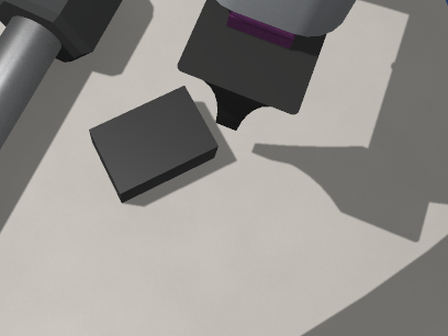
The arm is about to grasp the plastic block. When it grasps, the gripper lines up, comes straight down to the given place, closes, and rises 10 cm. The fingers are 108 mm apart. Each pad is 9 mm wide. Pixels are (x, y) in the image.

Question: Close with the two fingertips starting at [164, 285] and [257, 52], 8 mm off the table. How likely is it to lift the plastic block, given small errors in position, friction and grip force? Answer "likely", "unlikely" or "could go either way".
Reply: unlikely
